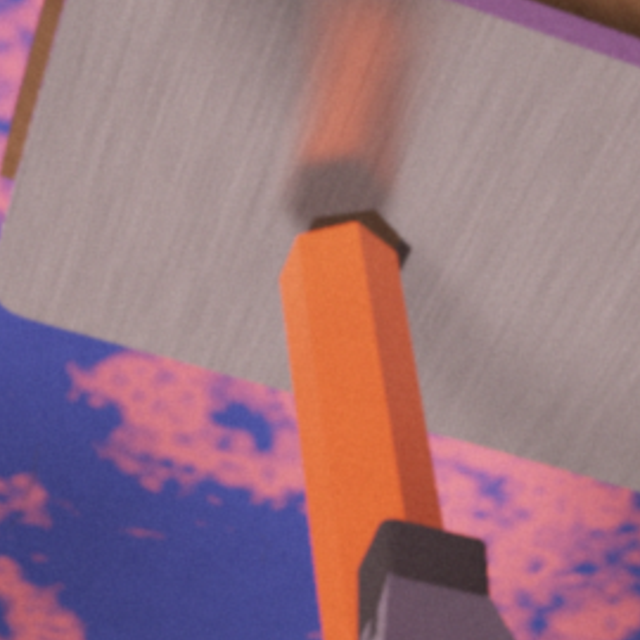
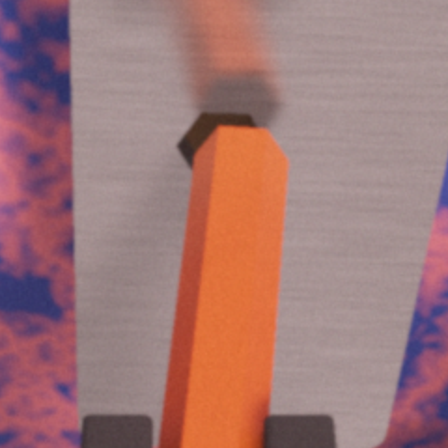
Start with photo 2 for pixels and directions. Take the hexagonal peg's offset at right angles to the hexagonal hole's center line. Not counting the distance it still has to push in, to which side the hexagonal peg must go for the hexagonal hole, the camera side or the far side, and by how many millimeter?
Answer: To the far side, 2 mm.
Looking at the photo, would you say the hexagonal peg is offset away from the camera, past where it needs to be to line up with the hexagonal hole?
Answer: No
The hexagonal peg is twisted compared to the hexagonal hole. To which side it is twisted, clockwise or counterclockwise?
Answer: Counterclockwise
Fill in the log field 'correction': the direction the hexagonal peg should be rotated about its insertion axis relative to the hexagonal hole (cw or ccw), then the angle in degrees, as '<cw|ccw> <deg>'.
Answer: cw 2
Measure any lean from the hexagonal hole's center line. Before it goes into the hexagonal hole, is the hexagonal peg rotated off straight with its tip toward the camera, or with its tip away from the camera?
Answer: It's rotated with its tip toward the camera.
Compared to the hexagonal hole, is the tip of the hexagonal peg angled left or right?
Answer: Right.
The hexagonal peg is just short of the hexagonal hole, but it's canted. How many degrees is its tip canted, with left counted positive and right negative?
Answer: -6°
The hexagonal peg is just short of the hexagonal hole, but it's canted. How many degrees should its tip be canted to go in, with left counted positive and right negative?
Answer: +6°
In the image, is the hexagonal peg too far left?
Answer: No
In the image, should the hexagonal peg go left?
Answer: Yes
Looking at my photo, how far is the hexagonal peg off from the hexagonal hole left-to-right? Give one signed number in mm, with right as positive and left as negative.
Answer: +2 mm
